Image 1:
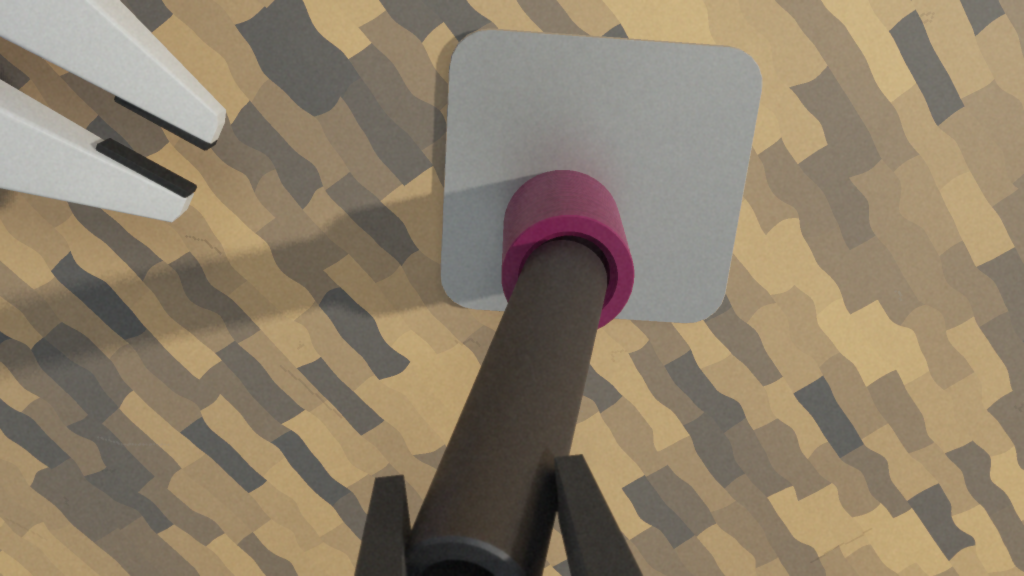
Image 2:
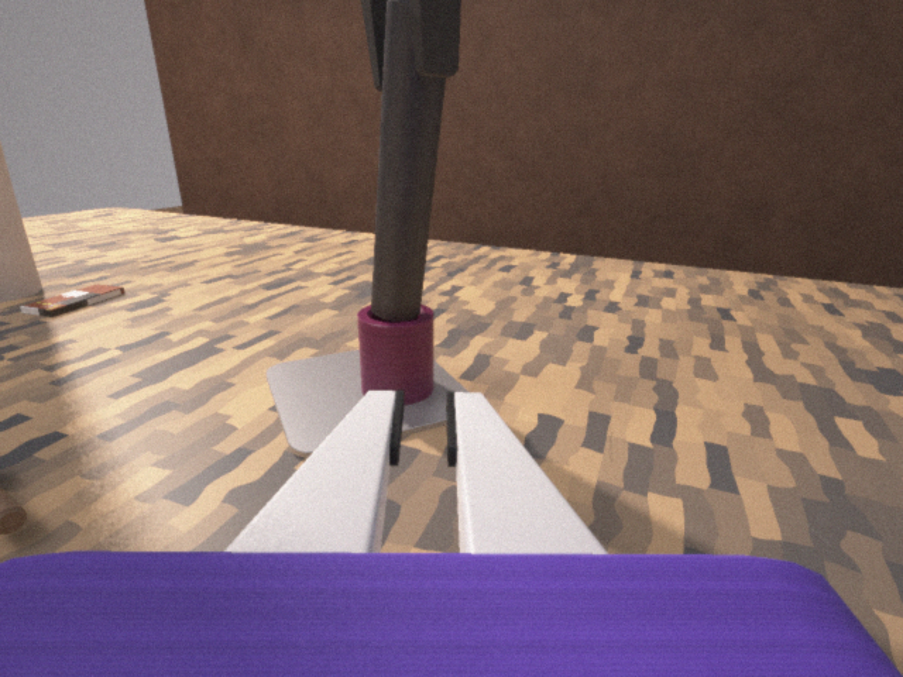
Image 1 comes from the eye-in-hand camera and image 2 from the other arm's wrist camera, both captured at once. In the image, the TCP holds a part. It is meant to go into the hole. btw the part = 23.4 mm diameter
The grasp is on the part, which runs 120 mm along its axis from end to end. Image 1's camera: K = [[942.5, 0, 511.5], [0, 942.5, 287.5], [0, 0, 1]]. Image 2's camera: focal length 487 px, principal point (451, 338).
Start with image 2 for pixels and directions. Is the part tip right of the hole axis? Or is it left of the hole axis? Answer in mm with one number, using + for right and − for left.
0.0
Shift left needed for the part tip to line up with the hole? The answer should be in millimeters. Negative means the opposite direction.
0.0
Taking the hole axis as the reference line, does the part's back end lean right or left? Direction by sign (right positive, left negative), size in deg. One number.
5
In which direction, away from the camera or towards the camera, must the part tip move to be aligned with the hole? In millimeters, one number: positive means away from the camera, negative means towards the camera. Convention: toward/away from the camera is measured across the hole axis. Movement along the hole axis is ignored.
1.2
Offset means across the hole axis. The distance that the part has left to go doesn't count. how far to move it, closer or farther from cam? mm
farther, 1.2 mm
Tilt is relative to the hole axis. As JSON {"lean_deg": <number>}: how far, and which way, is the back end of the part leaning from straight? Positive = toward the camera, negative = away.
{"lean_deg": 9}
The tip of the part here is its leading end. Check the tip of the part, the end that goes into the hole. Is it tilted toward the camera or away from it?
Away from it
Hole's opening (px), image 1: (567, 278)
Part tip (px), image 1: (564, 279)
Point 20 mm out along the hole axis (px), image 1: (571, 309)
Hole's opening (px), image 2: (396, 312)
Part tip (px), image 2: (395, 309)
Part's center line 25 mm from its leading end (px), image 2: (399, 259)
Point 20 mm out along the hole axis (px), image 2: (395, 271)
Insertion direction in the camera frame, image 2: [-0.02, 0.92, 0.38]
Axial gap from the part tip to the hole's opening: 2.2 mm
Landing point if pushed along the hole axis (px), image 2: (396, 313)
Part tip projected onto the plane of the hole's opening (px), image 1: (564, 276)
